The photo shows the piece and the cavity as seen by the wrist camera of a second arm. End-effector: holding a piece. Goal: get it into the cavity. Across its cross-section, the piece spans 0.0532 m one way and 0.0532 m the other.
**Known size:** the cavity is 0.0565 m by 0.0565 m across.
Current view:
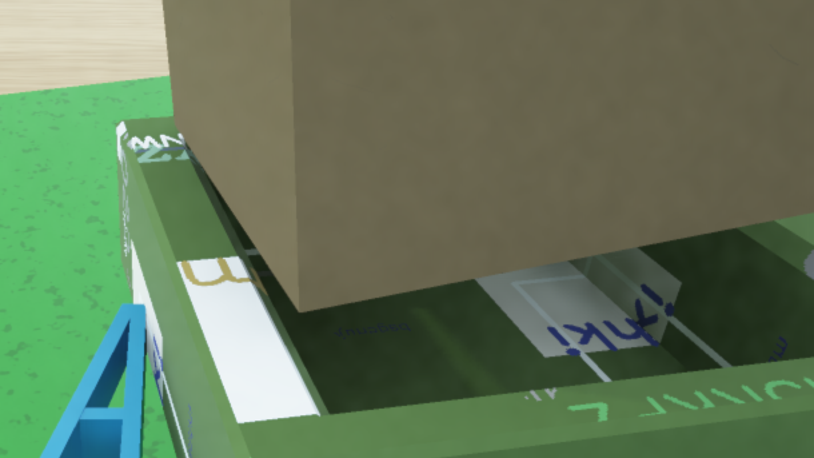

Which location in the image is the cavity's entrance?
(495, 219)
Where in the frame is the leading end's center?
(449, 158)
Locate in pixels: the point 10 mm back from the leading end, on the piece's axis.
(455, 70)
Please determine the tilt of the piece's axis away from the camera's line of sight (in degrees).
69
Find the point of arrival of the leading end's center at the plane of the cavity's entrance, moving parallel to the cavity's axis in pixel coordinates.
(442, 197)
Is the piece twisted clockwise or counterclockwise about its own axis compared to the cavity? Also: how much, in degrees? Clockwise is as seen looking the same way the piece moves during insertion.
1° counterclockwise
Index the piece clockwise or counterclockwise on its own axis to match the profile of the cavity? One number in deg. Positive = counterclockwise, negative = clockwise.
-1
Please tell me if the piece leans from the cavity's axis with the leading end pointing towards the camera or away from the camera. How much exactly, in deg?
0°
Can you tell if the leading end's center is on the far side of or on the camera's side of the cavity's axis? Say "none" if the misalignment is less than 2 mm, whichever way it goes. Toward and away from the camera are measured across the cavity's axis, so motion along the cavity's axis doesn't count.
Far side
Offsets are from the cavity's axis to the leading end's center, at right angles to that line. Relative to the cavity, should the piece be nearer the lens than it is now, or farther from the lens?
Nearer
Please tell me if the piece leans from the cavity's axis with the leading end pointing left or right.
Right
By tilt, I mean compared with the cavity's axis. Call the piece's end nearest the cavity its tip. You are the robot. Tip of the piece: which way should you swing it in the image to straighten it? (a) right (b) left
b
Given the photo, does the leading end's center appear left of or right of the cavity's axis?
Left
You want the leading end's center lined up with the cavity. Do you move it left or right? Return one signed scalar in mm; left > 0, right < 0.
-6.1
